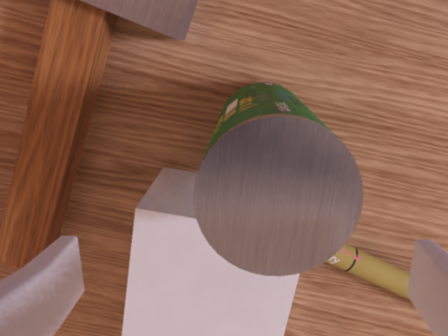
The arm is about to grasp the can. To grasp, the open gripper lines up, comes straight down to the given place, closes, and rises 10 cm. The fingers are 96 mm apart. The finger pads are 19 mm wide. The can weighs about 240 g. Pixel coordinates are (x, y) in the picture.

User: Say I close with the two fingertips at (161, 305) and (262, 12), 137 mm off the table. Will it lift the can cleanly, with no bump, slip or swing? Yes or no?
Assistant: No
